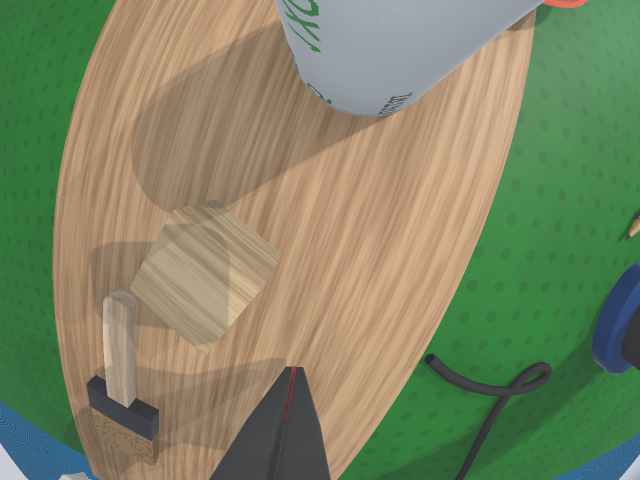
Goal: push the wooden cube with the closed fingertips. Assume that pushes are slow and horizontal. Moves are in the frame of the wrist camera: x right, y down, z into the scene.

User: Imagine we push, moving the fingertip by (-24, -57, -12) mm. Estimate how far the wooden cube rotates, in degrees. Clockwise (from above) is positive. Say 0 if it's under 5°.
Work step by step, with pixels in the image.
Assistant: The push goes from (294, 370) to (232, 252).
In the image, it goes mostly up.
The center of mass is at (208, 271). Projected to the push's height, it's at (212, 268).
The push's line passes right of the center of mass.
Pushing up, right of the center of mass, turns it counterclockwise.
Answer: -30
